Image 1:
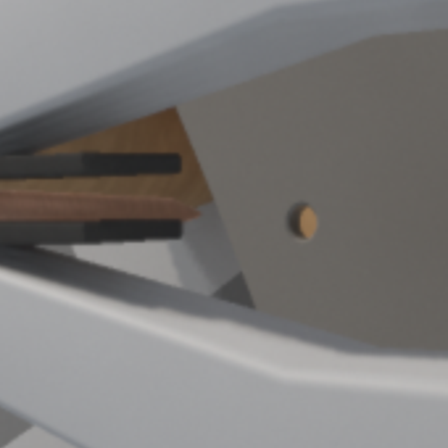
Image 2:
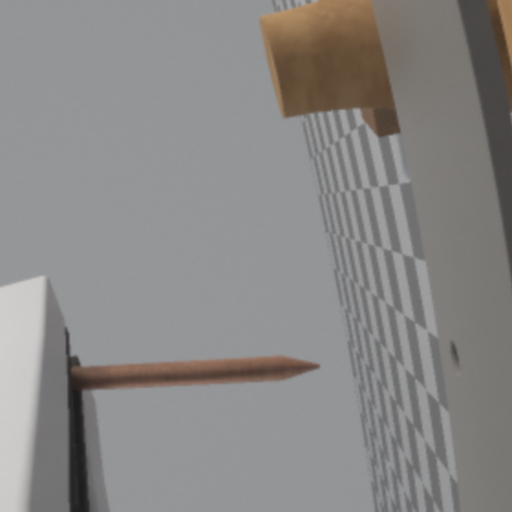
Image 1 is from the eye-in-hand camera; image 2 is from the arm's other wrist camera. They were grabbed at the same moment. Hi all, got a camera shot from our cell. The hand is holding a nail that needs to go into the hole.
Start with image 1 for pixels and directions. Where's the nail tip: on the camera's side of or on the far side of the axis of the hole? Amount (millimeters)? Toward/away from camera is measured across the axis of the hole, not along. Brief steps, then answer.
Image 1: tip at (200, 214), hole at (301, 222)
Image 2: tip at (319, 366), hole at (455, 358)
Let g be the gap along the axis, d the offset away from image 1's camera, and s the offset downward in image 1
s ≈ -1.2 mm
In image 1 it looks 12.0 mm out along the axis: 0.54 g + 0.84 d + 0.01 s = 12.0
In image 2 it looks 18.1 mm out along the axis: 0.98 g + 0.13 d + 0.12 s = 18.1
Solving: g = 18.3 mm, d = 2.5 mm
Final answer: far side, 2.5 mm
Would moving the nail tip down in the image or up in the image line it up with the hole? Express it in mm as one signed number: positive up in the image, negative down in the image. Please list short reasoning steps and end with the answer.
Tip at (200, 214), hole at (301, 222)
Gap along the axis ≈ 18.2 mm
Pushed straight in, it lands at (284, 212)
Its miss has a component of 10.0 px up in the image
Scale that way ≈ 8.35 px/mm
Offset = 10.0 / 8.35 = 1.2 mm
Final answer: -1.2
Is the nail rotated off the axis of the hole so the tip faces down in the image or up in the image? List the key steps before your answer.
Tip at (200, 214)
20 mm back along its center line: (68, 208)
If it were straight, that would be at (89, 215)
The difference has a component of 7.1 px up in the image
At about 9.58 px/mm, that's 7.1 / 9.58 = 0.7 mm
Its tail end leans asin(0.7 / 20) = 2° that way, so its tip points down in the image
Final answer: down
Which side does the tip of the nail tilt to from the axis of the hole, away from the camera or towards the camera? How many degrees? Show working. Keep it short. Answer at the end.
If it were straight, the nail would be seen about 37° from end-on
It's seen about 47° from end-on
Its tail end leans 47 - 37 = 10° away from the camera, so its tip points towards the camera
Final answer: towards, 10°
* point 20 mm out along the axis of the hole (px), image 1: (208, 224)
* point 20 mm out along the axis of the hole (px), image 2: (310, 387)
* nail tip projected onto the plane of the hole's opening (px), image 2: (450, 339)
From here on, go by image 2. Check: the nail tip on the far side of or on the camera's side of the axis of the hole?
far side
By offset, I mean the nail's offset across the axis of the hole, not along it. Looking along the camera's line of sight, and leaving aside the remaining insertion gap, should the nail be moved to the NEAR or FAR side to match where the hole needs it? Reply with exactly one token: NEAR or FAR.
NEAR
